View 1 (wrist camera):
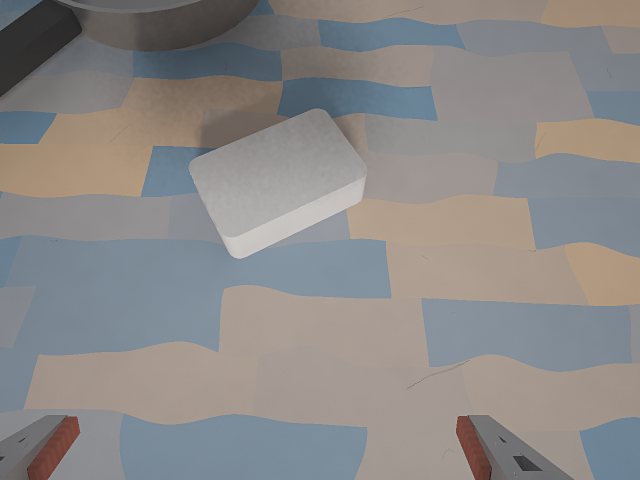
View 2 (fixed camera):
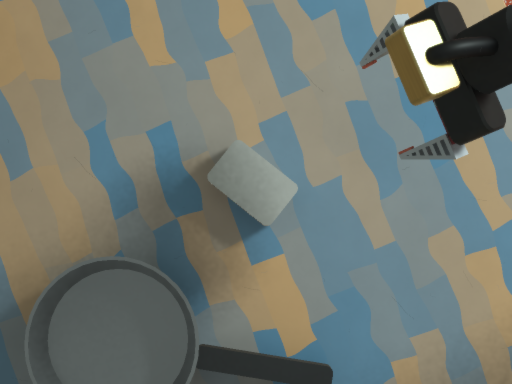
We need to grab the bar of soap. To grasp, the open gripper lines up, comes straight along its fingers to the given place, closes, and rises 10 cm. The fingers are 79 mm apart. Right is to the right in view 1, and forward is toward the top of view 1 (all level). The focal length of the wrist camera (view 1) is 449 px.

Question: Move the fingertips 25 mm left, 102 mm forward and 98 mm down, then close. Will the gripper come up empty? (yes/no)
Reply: yes

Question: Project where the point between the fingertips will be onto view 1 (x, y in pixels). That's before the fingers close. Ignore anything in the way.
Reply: (247, 224)

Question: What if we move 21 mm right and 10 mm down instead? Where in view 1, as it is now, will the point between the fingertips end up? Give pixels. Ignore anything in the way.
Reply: (366, 427)

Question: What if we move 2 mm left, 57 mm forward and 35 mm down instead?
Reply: (280, 250)
